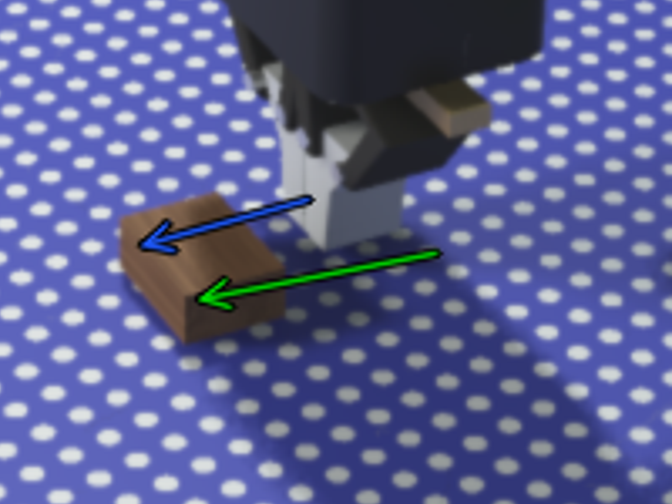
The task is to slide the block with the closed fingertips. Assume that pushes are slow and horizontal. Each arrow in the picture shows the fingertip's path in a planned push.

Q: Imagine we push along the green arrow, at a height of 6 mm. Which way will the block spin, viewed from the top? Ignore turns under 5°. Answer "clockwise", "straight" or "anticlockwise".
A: clockwise
